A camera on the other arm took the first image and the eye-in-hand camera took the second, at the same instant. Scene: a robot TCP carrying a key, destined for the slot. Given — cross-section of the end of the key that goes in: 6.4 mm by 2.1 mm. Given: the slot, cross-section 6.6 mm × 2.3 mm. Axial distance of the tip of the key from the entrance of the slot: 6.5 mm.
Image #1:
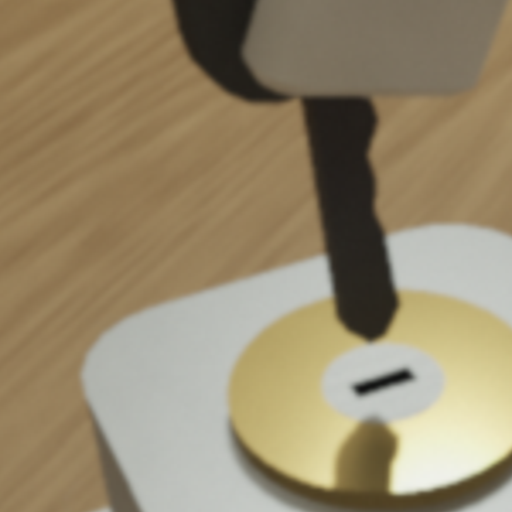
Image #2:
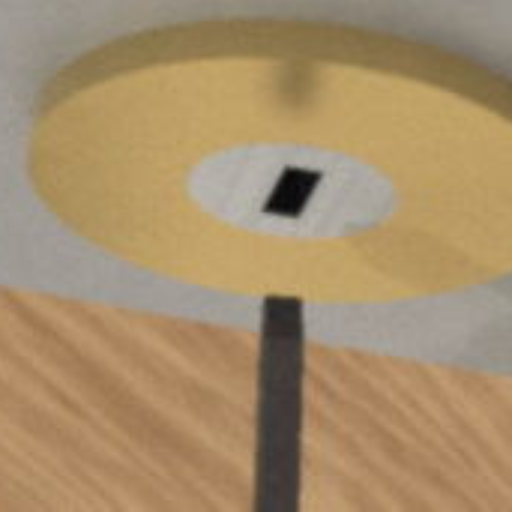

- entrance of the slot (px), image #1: (383, 382)
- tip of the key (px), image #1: (373, 334)
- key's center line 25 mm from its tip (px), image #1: (343, 126)
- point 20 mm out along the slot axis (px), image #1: (375, 217)
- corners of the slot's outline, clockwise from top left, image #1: (348, 385), (408, 366), (418, 379), (358, 399)
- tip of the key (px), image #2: (281, 301)
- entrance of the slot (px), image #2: (291, 192)
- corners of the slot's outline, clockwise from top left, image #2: (285, 164), (324, 171), (297, 218), (260, 211)
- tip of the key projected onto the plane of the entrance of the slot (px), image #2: (288, 197)
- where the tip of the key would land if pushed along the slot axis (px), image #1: (375, 384)
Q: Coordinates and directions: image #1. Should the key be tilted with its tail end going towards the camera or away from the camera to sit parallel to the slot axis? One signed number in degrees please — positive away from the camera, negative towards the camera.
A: 5
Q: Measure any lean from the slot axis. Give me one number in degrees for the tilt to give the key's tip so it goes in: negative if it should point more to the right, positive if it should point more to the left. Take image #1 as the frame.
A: +4°
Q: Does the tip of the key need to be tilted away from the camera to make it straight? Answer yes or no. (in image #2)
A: yes
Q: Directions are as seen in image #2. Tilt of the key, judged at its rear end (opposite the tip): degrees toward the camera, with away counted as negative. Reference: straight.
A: -6°
